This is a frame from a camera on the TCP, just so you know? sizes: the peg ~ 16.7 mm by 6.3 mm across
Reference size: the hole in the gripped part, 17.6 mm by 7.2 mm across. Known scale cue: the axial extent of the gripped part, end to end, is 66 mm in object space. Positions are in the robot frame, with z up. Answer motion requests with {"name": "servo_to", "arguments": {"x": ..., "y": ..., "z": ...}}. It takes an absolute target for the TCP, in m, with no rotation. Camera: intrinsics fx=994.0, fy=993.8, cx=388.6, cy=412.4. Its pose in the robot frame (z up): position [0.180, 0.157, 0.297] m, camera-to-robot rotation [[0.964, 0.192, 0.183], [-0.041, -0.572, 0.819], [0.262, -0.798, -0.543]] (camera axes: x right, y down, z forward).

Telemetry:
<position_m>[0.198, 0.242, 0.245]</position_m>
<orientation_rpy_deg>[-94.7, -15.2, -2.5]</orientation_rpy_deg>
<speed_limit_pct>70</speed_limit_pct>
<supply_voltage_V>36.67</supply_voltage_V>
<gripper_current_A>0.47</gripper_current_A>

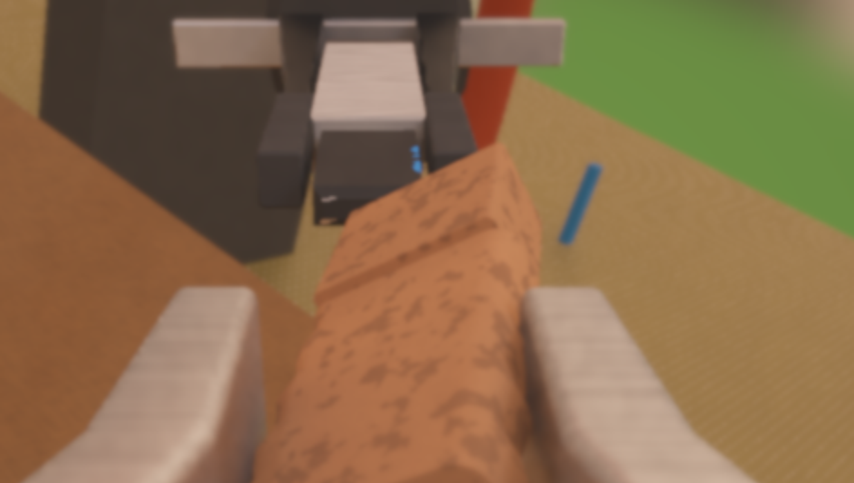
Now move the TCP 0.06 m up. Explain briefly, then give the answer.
Now at [0.198, 0.242, 0.245]
Move by [0.000, 0.000, 0.060]
x: 0.198 + 0.000 = 0.198
y: 0.242 + 0.000 = 0.242
z: 0.245 + 0.060 = 0.305
Answer: {"name": "servo_to", "arguments": {"x": 0.198, "y": 0.242, "z": 0.305}}
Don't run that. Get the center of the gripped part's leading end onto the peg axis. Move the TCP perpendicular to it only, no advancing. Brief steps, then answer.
Now at [0.198, 0.242, 0.245]
Move by [-0.009, 0.000, -0.007]
x: 0.198 - 0.009 = 0.189
y: 0.242 + 0.000 = 0.242
z: 0.245 - 0.007 = 0.238
Answer: {"name": "servo_to", "arguments": {"x": 0.189, "y": 0.242, "z": 0.238}}
